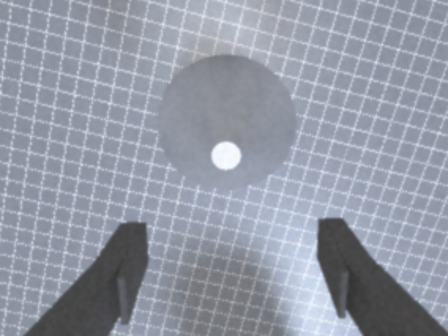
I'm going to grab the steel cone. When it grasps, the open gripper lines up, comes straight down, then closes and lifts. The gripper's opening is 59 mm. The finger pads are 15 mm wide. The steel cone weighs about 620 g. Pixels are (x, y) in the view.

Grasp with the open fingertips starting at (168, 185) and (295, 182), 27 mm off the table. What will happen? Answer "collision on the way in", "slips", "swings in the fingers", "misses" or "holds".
slips
